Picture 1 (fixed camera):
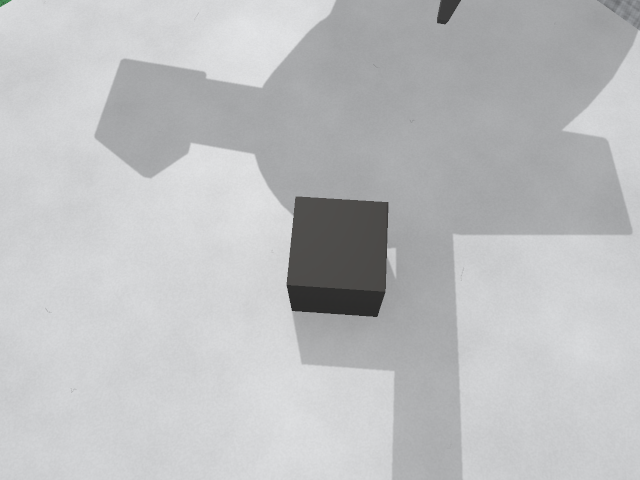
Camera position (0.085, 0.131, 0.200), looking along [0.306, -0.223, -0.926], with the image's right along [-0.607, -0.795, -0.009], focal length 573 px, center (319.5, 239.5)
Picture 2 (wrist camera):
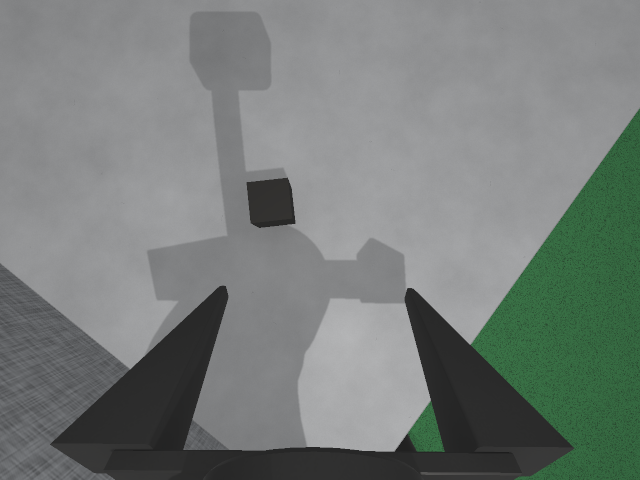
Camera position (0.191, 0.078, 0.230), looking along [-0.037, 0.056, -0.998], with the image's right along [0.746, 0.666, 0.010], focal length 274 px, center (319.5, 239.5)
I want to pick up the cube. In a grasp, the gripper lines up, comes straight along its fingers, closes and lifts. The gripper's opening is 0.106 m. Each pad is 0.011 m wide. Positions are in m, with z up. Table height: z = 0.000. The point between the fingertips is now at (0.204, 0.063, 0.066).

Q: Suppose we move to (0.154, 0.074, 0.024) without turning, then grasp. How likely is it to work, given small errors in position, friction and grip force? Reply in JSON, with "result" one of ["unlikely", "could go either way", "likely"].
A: {"result": "unlikely"}
